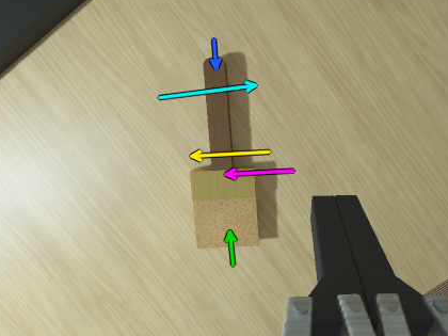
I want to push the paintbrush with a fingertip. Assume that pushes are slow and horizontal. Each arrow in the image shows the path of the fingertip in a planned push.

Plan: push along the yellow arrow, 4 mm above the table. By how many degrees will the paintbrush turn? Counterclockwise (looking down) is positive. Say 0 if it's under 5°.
25

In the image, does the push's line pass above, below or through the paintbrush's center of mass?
Above it

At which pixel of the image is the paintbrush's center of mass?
[223, 175]

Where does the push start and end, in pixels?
From [269, 151] to [191, 156]
